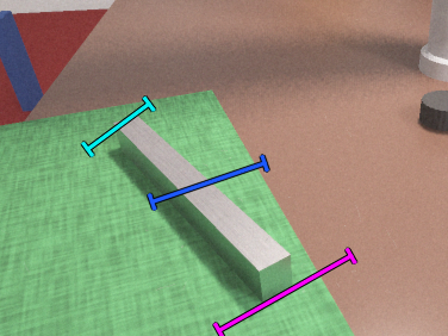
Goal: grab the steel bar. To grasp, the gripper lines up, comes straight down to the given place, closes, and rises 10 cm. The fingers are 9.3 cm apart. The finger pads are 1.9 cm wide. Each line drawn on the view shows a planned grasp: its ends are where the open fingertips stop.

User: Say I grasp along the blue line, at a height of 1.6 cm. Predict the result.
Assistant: It's held firmly, and lifts cleanly.
